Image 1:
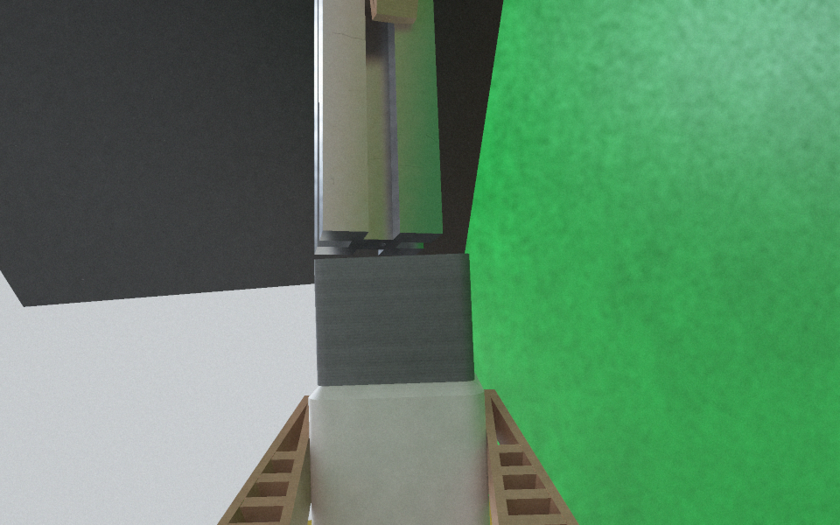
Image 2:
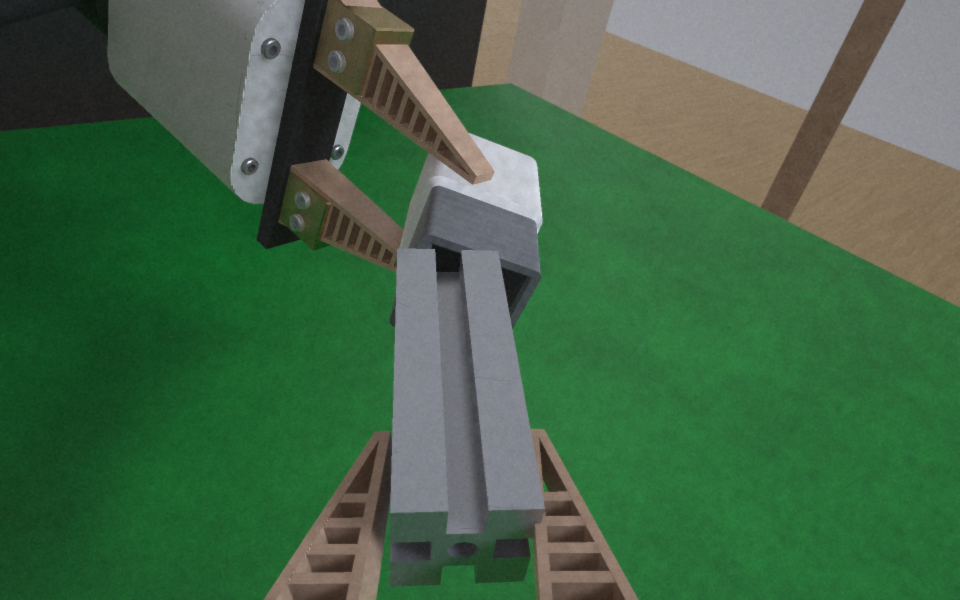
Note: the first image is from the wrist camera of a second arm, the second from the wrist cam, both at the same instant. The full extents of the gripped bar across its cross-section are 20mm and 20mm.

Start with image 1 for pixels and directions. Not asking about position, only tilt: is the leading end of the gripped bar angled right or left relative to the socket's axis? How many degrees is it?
Left, 1°
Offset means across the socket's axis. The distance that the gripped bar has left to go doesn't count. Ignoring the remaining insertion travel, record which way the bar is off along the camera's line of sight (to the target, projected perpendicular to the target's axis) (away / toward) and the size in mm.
Toward, 5 mm
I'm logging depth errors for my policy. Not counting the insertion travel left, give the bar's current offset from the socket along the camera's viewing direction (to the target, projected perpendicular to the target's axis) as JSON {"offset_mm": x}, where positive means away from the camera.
{"offset_mm": -5}
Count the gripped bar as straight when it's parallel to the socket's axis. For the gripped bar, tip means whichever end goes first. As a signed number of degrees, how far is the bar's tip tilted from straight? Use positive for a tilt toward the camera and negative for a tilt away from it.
+7°
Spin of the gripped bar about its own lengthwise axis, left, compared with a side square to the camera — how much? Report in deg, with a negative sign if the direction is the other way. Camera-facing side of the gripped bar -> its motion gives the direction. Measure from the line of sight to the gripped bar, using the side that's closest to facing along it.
-10
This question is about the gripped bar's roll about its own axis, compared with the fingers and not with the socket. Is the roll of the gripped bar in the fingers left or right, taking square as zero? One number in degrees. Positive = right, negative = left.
-7
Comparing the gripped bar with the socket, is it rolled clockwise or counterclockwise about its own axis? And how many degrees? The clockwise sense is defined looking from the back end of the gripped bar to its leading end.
Counterclockwise, 16°
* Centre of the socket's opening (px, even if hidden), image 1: [396, 260]
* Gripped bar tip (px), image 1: [374, 244]
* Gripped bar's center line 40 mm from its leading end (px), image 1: [370, 43]
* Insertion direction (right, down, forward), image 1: [0.04, 1.00, -0.05]
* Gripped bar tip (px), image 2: [445, 288]
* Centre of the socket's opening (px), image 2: [462, 300]
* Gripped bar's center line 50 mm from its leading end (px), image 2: [459, 503]
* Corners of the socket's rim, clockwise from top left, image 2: [432, 246], [527, 279], [489, 347], [401, 320]
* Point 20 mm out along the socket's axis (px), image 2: [457, 364]
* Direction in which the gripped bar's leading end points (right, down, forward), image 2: [-0.08, -0.65, 0.76]
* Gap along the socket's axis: 3 mm
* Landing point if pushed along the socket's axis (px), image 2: [446, 280]
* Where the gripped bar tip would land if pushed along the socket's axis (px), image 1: [374, 259]
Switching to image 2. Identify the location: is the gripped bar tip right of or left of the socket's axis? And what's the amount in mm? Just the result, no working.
Left, 4 mm
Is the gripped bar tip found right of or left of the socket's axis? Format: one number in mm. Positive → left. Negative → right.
4
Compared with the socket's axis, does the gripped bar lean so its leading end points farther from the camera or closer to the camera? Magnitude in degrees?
Closer, 2°
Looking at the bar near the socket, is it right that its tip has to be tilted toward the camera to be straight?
No
